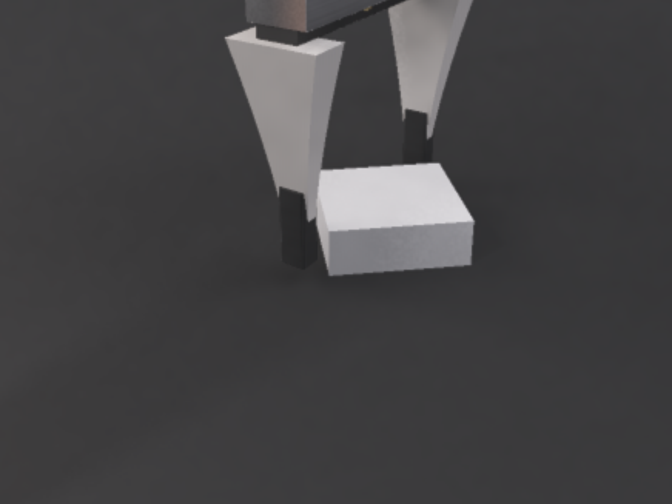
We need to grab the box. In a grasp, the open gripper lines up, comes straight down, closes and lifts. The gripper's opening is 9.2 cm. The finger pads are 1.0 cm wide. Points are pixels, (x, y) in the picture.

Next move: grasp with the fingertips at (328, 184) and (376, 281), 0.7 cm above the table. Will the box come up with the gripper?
Yes.
